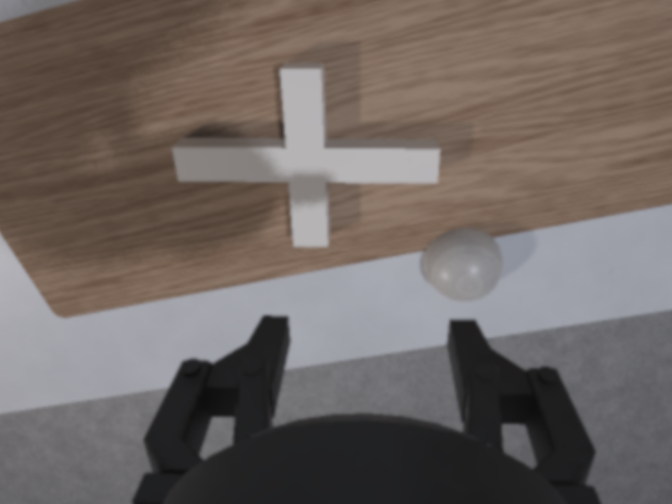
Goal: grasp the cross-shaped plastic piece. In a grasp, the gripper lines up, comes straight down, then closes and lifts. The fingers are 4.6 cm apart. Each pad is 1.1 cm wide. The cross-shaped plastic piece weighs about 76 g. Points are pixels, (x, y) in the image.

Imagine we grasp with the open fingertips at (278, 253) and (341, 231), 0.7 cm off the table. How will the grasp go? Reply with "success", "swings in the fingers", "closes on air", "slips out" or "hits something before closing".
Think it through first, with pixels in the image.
Way in: clear.
The fingers overlap it by 0.8 cm from their tips.
They meet a corner or a slope.
That's too steep for friction to hold.
Answer: slips out
